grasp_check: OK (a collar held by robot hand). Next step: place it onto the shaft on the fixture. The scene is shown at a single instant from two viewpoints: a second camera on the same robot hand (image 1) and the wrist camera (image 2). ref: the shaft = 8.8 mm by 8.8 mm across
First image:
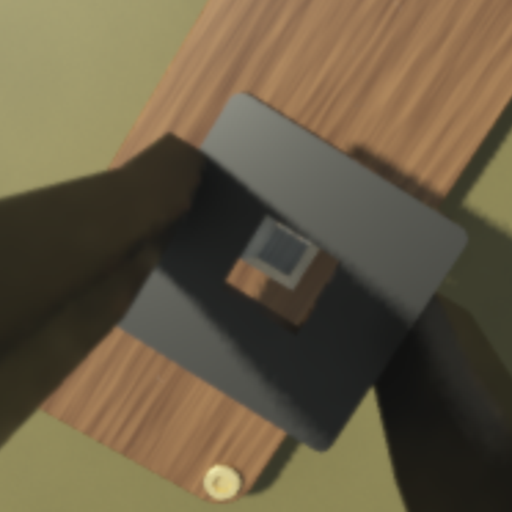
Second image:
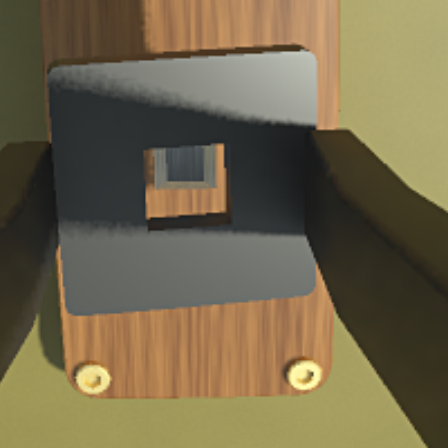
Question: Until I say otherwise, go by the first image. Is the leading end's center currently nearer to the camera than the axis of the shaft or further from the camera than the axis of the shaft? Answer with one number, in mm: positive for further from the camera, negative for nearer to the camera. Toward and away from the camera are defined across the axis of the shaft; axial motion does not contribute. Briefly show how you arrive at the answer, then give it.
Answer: The first image: leading end at [284, 268], shaft at [282, 251]
The second image: leading end at [183, 176], shaft at [184, 163]
Let g be the gap along the axis, d the offset away from the first image's camera, and s the offset to the right in the first image
s ≈ -0.2 mm
In the first image it looks 2.2 mm out along the axis: 0.26 g + 0.96 d = 2.2
In the second image it looks 1.7 mm out along the axis: 0.3 g - 0.67 d + 0.68 s = 1.7
Solving: g = 7.0 mm, d = 0.4 mm
=> 0.4
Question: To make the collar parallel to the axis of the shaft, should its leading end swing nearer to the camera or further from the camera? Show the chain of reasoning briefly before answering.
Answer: Leading end at [284, 268]
10 mm back along its center line: [278, 284]
If it were straight, that would be at [288, 291]
The difference has a component of 7.9 px nearer to the camera
At about 7.95 px/mm, that's 7.9 / 7.95 = 1.0 mm
Its rear end leans asin(1.0 / 10) = 6° that way, so its leading end points further from the camera
=> nearer
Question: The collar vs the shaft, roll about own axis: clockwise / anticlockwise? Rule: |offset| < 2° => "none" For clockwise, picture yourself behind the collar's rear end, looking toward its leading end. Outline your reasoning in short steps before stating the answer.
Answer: Across its leading end, its midline runs from [173, 198] to [395, 337]
Matched to the shaft, that would run from [173, 197] to [395, 338]
So it's rolled about 0°
=> none
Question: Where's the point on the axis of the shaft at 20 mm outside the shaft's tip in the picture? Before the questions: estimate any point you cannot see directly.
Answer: [290, 295]
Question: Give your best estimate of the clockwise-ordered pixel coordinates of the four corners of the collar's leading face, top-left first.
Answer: [240, 86], [468, 228], [326, 443], [107, 306]
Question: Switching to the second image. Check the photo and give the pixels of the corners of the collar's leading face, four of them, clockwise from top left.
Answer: [46, 59], [307, 42], [306, 280], [65, 301]
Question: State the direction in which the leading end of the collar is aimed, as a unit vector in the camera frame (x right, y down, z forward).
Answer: [-0.09, -0.25, 0.96]
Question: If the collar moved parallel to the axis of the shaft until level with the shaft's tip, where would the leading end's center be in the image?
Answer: [184, 160]
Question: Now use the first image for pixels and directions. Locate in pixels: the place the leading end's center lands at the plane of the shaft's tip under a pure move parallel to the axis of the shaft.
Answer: [281, 254]
